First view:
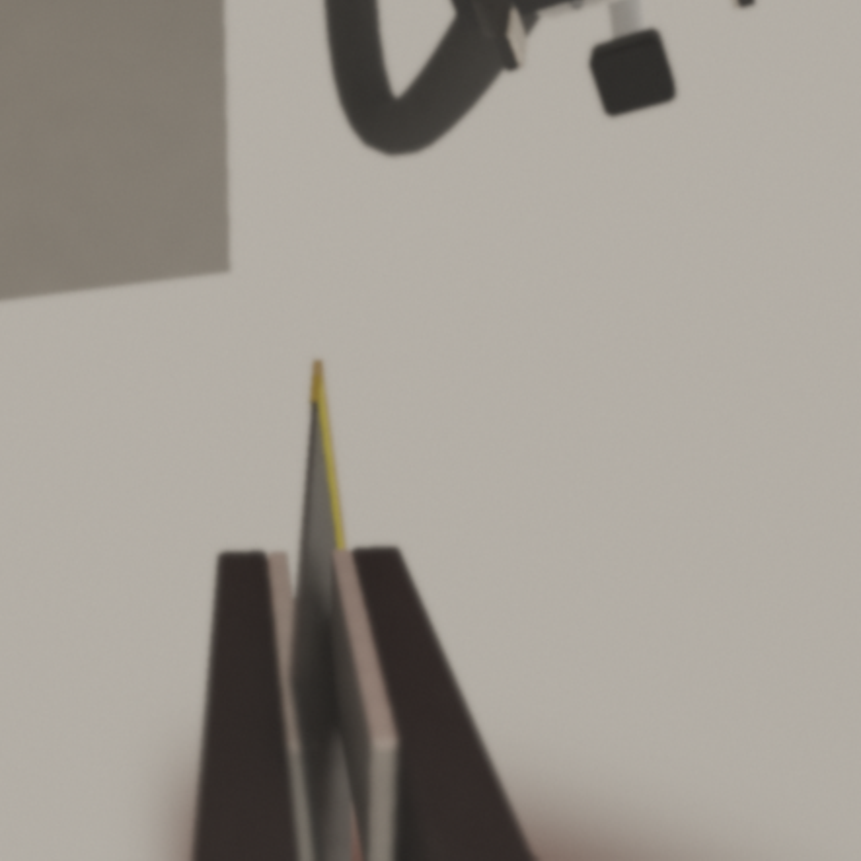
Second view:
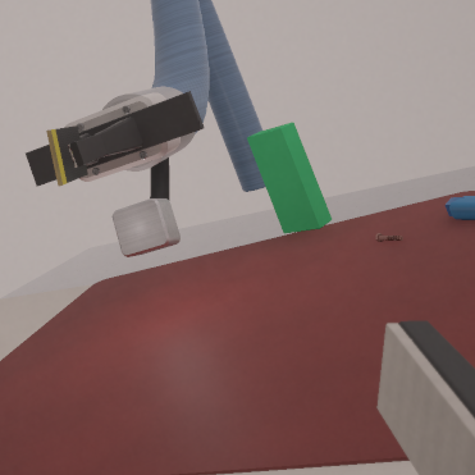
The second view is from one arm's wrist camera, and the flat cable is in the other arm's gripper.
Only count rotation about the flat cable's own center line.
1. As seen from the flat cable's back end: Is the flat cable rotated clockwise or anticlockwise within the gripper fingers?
anticlockwise
